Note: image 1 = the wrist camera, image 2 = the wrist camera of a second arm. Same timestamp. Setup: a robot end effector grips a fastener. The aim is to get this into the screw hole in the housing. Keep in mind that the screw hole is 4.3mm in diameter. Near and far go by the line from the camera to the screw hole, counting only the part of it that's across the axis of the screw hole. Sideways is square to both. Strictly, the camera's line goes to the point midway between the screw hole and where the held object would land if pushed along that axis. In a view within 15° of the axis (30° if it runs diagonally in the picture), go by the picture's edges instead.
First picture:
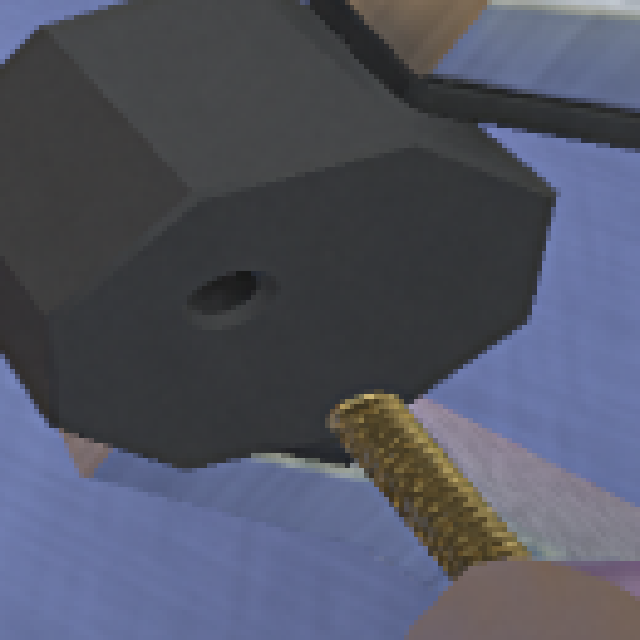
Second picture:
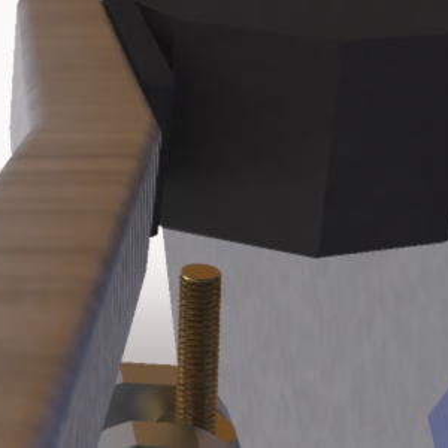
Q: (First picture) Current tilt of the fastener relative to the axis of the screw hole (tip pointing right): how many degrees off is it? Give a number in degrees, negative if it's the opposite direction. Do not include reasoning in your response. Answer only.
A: 2

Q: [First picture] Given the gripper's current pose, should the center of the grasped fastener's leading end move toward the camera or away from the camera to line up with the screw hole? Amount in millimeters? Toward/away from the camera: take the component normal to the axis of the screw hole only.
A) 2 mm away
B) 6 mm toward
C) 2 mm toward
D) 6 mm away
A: A

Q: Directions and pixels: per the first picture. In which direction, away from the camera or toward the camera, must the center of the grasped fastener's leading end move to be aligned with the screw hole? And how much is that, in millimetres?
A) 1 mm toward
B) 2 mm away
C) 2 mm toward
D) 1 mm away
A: B
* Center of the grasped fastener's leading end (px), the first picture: (362, 411)
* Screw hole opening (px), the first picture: (230, 300)
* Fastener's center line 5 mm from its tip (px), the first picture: (423, 485)
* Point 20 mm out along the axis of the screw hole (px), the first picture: (466, 573)
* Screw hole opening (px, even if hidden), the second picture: (238, 165)
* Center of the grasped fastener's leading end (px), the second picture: (200, 271)
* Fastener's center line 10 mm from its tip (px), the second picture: (197, 366)
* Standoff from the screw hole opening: 11 mm
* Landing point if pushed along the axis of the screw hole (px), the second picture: (210, 163)
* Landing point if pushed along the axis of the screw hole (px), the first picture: (241, 274)
